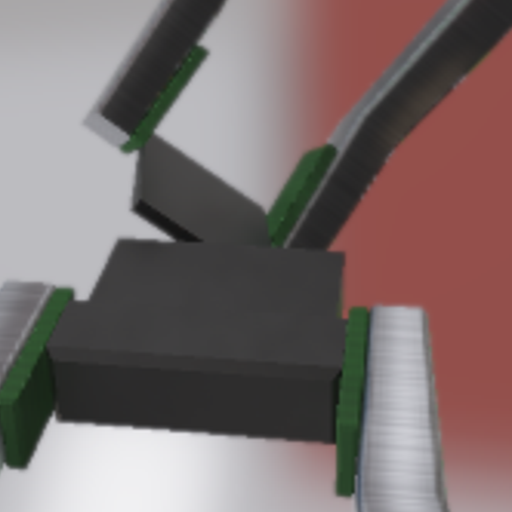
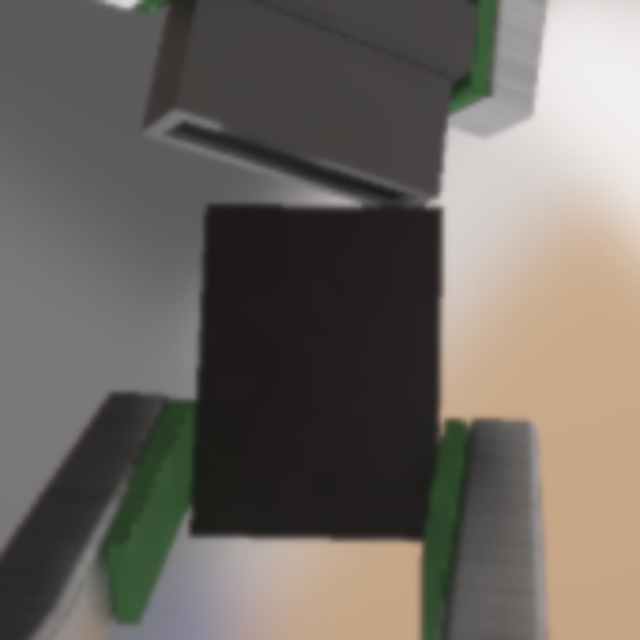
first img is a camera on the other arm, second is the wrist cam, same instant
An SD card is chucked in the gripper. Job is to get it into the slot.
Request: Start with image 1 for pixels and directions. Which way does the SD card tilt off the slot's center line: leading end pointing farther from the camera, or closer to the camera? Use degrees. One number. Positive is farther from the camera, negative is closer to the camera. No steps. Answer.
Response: -15
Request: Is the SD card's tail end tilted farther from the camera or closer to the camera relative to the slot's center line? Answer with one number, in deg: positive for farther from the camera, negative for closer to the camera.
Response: 15
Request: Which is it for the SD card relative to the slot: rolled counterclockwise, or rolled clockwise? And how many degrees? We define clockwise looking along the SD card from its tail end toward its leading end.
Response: Counterclockwise, 38 degrees
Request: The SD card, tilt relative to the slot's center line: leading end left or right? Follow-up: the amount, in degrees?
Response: Right, 9 degrees
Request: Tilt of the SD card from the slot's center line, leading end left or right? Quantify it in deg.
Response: Right, 9 degrees
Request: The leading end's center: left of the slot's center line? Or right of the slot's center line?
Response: Left
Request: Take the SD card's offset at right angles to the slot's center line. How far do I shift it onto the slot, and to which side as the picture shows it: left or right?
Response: 3.7 mm to the right
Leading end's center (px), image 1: [207, 253]
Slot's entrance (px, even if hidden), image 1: [231, 269]
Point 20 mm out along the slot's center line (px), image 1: [255, 188]
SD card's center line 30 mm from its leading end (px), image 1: [202, 177]
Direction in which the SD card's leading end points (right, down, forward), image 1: [0.13, 0.19, -0.97]
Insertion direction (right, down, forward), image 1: [-0.10, 0.38, -0.92]
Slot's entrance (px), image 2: [295, 167]
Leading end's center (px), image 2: [325, 205]
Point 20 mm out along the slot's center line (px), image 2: [265, 366]
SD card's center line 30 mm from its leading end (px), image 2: [314, 517]
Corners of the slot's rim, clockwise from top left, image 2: [169, 134], [186, 123], [412, 197], [392, 205]
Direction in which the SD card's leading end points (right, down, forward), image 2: [0.01, -0.99, 0.17]
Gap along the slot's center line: 3.0 mm
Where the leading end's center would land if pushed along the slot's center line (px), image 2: [329, 177]
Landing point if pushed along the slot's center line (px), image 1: [202, 267]
